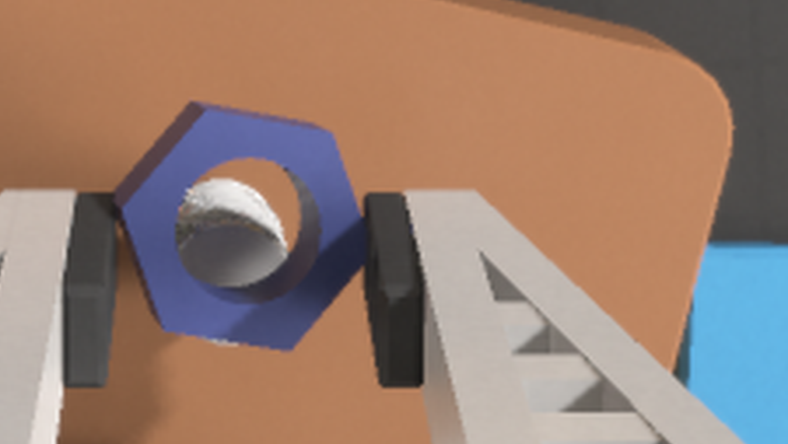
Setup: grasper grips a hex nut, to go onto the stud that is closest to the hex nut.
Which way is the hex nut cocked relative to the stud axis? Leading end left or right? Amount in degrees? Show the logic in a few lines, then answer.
Leading end at (230, 216)
10 mm back along its center line: (257, 239)
If it were straight, that would be at (238, 252)
The difference has a component of 19.1 px right
At about 17.97 px/mm, that's 19.1 / 17.97 = 1.1 mm
Its back end leans asin(1.1 / 10) = 6° that way, so its leading end points left
=> Left, 6°
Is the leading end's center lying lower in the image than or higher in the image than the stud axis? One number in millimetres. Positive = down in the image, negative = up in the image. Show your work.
Leading end at (230, 216), stud at (230, 283)
Gap along the axis ≈ 2.1 mm
Pushed straight on, it lands at (228, 209)
Its miss has a component of 74.2 px up in the image
Scale that way ≈ 16.25 px/mm
Offset = 74.2 / 16.25 = 4.6 mm
=> -4.6
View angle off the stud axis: 13°
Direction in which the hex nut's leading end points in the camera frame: [-0.14, -0.06, 0.99]
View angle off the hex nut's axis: 11°
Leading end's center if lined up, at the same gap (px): (231, 291)
